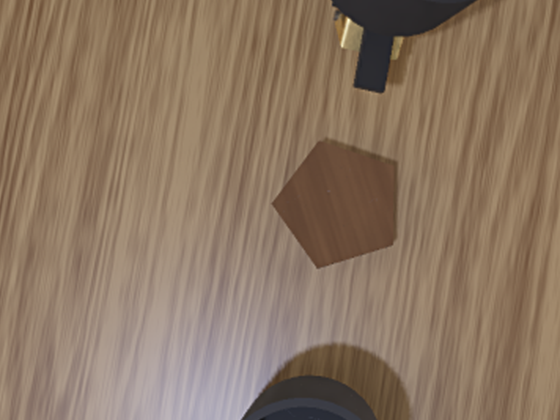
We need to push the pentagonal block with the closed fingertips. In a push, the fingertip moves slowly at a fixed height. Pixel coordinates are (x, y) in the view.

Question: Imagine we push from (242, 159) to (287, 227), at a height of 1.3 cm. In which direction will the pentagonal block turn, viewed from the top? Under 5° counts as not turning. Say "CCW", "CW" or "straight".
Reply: CCW
